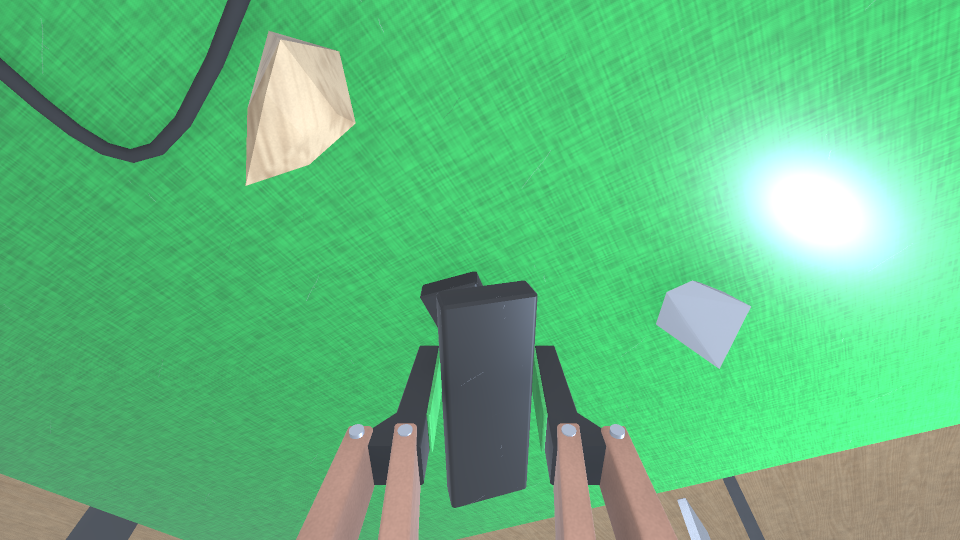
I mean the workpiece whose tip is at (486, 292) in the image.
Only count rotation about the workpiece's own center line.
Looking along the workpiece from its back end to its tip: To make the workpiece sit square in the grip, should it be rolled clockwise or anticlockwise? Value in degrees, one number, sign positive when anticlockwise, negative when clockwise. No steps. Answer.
16
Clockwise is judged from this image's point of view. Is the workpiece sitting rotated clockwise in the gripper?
No
